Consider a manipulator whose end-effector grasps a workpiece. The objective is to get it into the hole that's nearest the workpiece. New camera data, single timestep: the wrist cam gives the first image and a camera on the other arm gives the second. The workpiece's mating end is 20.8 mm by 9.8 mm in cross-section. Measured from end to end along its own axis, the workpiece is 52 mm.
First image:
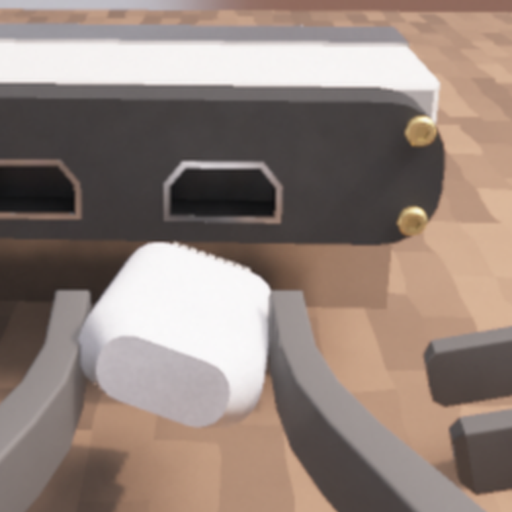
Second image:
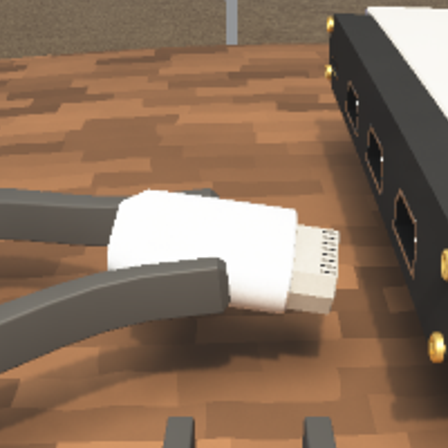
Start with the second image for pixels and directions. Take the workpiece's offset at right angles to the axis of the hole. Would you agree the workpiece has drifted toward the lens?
No

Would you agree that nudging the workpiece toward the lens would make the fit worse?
No

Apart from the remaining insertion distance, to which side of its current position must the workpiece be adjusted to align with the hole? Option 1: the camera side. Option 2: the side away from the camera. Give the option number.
1

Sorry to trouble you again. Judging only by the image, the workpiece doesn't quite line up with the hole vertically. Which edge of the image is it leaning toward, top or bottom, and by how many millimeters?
Bottom, 9 mm

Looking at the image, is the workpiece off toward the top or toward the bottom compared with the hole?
It's off toward the bottom of the image.

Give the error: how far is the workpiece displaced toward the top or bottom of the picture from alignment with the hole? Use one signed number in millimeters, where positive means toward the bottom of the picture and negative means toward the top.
+9 mm

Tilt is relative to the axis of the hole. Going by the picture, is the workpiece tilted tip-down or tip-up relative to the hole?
tip-down

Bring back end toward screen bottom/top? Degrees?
Toward screen bottom, 10°

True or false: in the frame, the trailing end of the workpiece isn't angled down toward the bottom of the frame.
True
